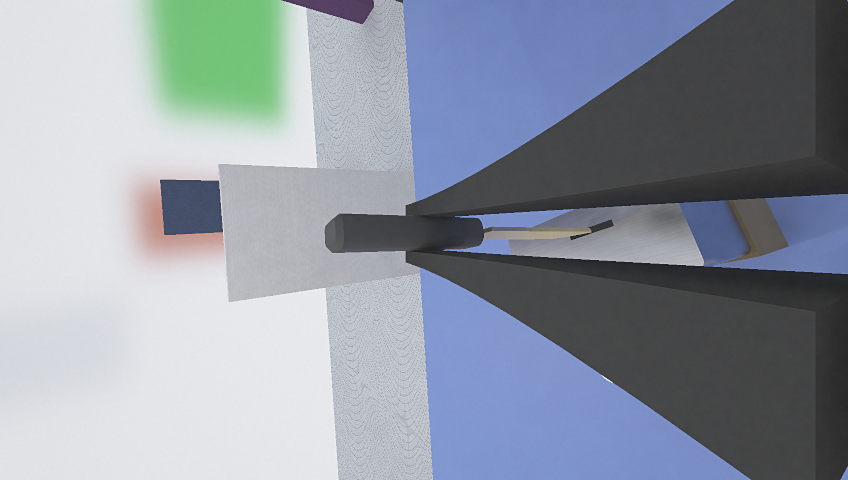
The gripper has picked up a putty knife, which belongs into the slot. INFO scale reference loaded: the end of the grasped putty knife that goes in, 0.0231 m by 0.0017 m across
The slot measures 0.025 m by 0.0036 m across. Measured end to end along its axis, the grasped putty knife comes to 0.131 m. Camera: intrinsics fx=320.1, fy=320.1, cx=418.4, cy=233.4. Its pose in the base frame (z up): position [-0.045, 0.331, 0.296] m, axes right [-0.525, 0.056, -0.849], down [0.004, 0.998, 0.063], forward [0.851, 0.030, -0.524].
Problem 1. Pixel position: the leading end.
(578, 233)
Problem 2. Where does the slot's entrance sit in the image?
(590, 230)
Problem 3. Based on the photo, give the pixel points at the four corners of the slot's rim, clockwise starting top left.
(569, 234), (611, 219), (613, 225), (571, 240)
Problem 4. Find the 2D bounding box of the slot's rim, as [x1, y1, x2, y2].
[569, 219, 613, 240]
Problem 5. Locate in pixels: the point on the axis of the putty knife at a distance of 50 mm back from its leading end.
(510, 233)
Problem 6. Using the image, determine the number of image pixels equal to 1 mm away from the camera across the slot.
1.8
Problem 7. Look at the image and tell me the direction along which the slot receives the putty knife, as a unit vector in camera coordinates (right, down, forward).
[0.85, -0.06, 0.52]
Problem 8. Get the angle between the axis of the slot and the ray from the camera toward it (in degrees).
30°
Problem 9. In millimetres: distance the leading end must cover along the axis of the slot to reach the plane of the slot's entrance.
8.8 mm
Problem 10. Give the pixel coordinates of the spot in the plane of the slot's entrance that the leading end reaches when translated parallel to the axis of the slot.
(587, 232)
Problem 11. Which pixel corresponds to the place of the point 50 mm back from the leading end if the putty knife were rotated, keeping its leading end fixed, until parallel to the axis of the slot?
(513, 241)
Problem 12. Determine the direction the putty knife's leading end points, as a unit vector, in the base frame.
[-0.03, 0.06, -1.00]
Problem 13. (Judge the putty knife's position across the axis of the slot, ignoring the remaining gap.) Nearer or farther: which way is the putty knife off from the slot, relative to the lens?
Farther
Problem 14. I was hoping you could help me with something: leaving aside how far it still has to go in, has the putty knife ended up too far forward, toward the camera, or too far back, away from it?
back
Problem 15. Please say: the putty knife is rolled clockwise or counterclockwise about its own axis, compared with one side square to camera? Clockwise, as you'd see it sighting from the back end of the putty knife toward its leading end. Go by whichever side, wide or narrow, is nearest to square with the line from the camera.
Counterclockwise
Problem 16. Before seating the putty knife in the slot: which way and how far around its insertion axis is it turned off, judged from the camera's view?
clockwise 8°
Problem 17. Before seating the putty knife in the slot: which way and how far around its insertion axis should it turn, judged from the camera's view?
counterclockwise 8°
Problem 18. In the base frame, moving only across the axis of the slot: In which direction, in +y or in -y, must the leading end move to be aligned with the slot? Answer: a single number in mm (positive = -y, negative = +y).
1.3
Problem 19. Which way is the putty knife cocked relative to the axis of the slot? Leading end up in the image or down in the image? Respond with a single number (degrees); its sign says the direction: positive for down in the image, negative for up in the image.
4
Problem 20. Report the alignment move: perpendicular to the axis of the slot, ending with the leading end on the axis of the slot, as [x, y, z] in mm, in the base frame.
[-1.3, -1.3, 0.0]
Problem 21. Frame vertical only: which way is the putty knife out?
Toward the bottom
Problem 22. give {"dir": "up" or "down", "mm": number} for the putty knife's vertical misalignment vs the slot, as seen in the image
{"dir": "down", "mm": 1.2}
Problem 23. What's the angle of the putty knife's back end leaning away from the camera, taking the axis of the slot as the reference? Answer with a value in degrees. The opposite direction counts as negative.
1
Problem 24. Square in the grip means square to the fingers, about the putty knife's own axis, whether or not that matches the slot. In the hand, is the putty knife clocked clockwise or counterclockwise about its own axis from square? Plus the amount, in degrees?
Counterclockwise, 10°
